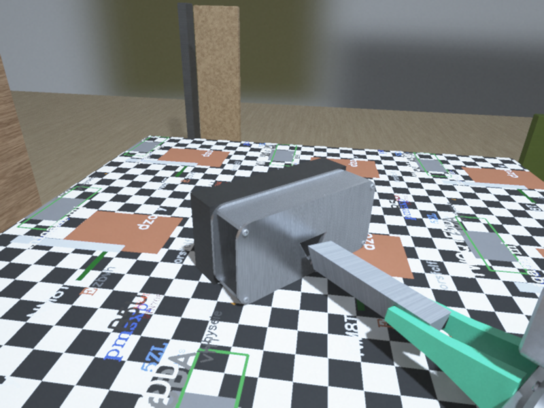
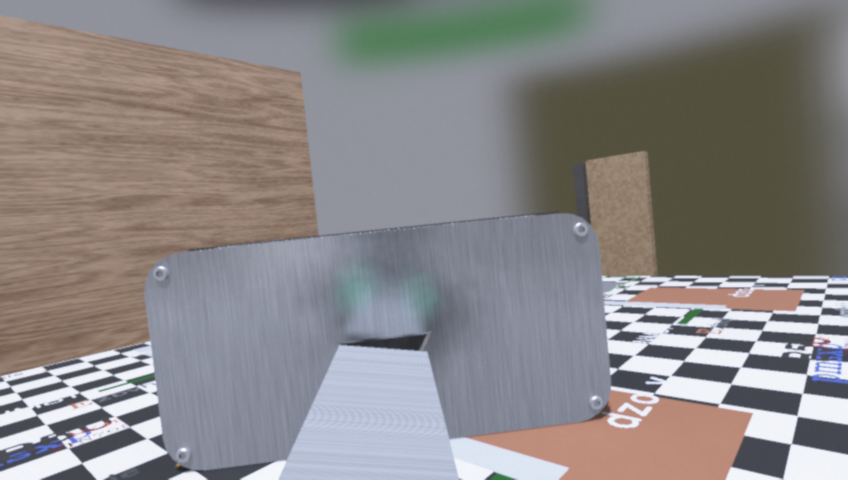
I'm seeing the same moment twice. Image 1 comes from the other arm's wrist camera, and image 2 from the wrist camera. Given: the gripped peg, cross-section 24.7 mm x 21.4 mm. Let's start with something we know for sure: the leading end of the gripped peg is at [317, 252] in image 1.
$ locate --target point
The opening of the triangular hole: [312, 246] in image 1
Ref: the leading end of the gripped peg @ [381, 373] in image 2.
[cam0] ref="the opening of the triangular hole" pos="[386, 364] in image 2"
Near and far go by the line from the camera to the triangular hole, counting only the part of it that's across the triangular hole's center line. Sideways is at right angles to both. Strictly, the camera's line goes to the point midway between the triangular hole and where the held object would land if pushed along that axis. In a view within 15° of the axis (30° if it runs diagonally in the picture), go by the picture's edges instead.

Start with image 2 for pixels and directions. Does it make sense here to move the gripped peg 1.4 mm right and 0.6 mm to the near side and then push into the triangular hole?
No. Roll the gripped peg 11° counterclockwise, as seen from its back end. Then make that move, and push it straight in.
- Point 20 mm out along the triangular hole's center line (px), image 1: [332, 259]
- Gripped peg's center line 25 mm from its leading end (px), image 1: [343, 268]
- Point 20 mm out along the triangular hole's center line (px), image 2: [385, 387]
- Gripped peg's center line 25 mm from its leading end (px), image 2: [378, 408]
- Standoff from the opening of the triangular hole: 6.9 mm
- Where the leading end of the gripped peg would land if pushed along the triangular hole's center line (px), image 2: [382, 366]
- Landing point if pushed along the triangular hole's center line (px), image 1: [311, 247]
